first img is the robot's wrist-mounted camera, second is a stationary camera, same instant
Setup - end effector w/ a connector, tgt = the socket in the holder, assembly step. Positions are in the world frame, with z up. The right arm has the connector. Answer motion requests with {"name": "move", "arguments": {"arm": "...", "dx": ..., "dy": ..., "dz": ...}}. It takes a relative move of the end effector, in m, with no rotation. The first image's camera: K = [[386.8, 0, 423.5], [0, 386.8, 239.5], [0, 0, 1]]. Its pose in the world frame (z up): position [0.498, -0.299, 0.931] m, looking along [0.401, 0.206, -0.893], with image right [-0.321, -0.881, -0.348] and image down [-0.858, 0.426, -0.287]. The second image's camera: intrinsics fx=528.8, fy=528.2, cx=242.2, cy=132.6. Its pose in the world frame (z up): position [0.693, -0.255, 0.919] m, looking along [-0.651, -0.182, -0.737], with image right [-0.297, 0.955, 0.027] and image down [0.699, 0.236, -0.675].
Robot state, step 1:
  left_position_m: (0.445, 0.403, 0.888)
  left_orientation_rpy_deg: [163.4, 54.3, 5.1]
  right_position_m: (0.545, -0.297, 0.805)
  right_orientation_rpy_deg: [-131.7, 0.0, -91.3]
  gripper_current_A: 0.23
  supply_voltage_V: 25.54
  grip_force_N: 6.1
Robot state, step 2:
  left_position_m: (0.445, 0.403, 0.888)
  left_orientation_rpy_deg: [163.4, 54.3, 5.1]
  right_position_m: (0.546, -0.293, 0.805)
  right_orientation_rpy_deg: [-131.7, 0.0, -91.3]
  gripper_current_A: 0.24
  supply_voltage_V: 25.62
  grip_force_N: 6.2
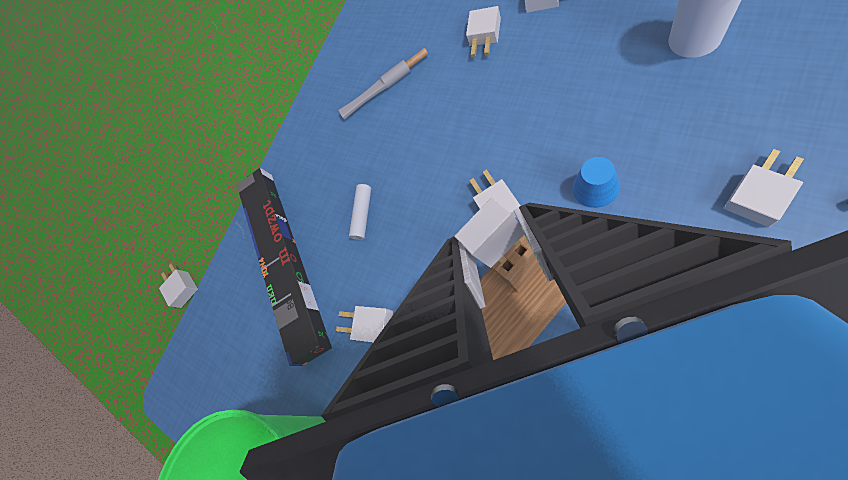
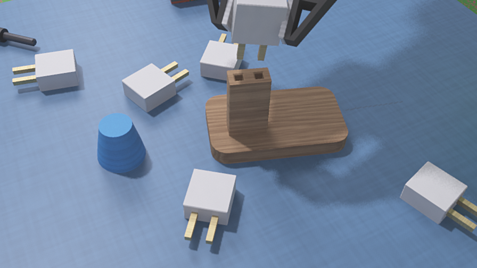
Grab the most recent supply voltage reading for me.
25.62 V
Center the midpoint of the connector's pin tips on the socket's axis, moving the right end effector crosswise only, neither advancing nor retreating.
{"name": "move", "arguments": {"arm": "right", "dx": 0.000, "dy": 0.000, "dz": 0.000}}
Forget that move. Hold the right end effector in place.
{"name": "move", "arguments": {"arm": "right", "dx": 0.000, "dy": 0.000, "dz": 0.000}}
